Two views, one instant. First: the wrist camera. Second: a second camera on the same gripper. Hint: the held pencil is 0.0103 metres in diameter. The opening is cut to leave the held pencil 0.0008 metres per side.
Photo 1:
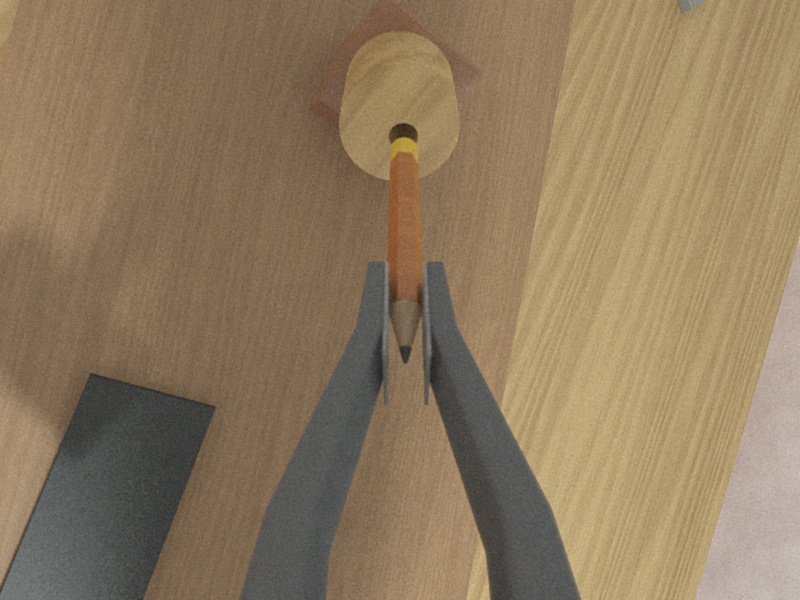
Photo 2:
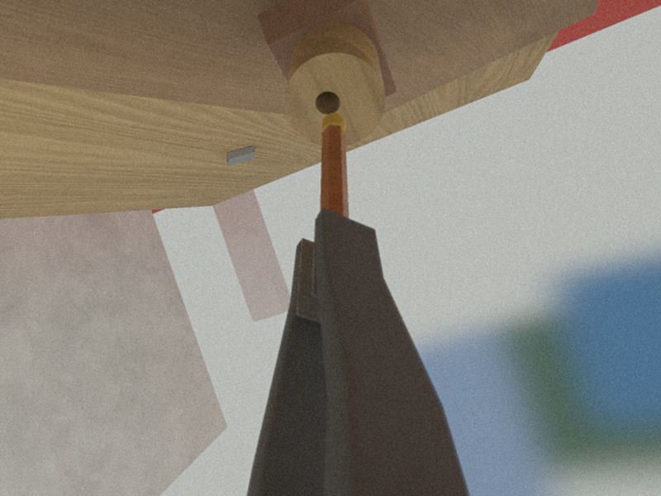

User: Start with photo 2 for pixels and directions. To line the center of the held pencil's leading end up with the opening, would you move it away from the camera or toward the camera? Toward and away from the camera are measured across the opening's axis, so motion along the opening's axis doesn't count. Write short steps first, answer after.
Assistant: Photo 2: leading end at (333, 122), opening at (327, 103)
Photo 1: leading end at (404, 148), opening at (403, 136)
Let g be the gap along the axis, d the offset away from photo 2's camera, and s the offset to the right in photo 2
s ≈ 2.7 mm
In photo 2 it looks 8.3 mm out along the axis: 0.45 g + 0.89 d - 0.01 s = 8.3
In photo 1 it looks 4.3 mm out along the axis: 0.47 g - 0.41 d - 0.78 s = 4.3
Solving: g = 15.1 mm, d = 1.7 mm
=> Toward
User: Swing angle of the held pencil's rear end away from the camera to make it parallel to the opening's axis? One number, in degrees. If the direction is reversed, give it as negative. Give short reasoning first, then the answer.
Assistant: Leading end at (333, 122)
50 mm back along its center line: (334, 189)
If it were straight, that would be at (334, 190)
The difference has a component of 0.3 px toward the camera
At about 2.14 px/mm, that's 0.3 / 2.14 = 0.1 mm
Its rear end leans asin(0.1 / 50) = 0° that way
=> 0
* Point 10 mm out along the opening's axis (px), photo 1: (403, 149)
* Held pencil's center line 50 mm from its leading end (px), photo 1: (404, 230)
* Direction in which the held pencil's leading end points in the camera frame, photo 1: [0.00, -0.71, 0.71]
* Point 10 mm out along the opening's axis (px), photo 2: (327, 113)
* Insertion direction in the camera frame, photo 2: [0.00, -0.70, 0.71]
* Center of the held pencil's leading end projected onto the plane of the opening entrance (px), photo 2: (333, 106)
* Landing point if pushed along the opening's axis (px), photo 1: (403, 129)
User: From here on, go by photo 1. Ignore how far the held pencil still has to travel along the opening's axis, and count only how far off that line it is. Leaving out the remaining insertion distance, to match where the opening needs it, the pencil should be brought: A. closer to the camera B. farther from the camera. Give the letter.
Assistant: B
